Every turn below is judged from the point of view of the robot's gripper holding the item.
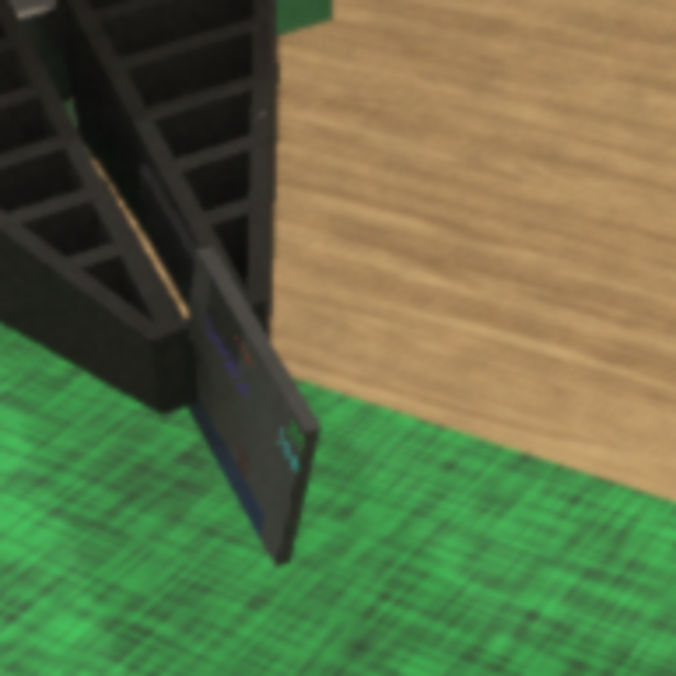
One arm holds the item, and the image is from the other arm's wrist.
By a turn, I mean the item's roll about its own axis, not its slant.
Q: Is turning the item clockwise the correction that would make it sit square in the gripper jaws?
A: yes

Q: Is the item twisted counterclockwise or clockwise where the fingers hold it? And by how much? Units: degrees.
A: counterclockwise, 11.6°
